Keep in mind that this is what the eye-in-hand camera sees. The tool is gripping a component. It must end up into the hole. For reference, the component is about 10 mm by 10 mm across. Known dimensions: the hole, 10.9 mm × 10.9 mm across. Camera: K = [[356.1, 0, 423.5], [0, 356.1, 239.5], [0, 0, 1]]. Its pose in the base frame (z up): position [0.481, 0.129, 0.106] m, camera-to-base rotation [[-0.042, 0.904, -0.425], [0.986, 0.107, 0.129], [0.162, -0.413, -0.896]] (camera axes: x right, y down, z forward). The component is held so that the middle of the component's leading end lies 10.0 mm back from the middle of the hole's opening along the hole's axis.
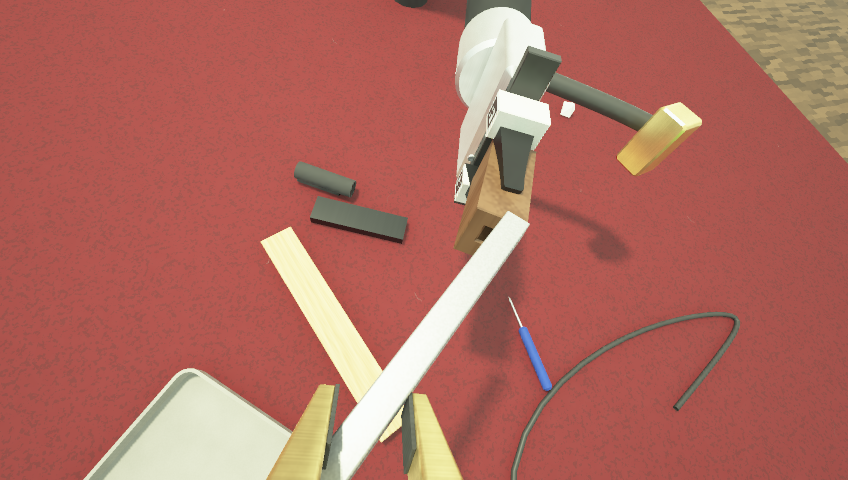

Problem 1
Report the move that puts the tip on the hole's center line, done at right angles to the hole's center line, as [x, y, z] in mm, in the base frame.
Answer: [3.8, -3.1, -23.7]
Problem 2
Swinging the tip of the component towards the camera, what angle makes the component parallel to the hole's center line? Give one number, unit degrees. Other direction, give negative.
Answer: -1
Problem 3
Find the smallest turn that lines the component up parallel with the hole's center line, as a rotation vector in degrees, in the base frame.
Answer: [-5, -5, 20]
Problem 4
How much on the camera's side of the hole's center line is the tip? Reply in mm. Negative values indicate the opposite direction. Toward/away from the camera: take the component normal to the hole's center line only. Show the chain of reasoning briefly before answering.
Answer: Tip at [514, 224], hole at [491, 238]
Gap along the axis ≈ 10.0 mm
Pushed straight in, it lands at [517, 206]
Its miss has a component of 34.8 px towards the camera
Scale that way ≈ 1.54 px/mm
Offset = 34.8 / 1.54 = 22.6 mm
Answer: 22.6
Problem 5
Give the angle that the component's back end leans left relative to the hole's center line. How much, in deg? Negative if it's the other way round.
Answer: 21
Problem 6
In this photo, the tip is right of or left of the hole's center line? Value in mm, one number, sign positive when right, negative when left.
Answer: 8.6
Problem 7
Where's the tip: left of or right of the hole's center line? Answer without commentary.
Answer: right
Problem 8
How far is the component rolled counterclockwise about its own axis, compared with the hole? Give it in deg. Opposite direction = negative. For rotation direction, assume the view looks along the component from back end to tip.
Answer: 7
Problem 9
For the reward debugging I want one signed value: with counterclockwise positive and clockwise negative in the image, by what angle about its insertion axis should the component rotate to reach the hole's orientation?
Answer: -7°
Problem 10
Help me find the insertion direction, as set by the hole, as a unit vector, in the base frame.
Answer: [-0.95, 0.26, -0.18]
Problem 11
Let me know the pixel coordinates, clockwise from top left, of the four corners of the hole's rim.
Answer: [485, 227], [507, 235], [497, 248], [476, 240]
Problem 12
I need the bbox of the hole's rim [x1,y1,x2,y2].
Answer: [476, 227, 507, 248]
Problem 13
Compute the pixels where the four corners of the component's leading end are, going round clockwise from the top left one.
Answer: [507, 210], [530, 223], [521, 238], [500, 225]
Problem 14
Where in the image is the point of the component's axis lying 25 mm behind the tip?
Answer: [482, 267]
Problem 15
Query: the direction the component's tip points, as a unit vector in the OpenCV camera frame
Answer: [0.59, -0.65, 0.48]
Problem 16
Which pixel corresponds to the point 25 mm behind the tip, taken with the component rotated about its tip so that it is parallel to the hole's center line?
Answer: [507, 275]
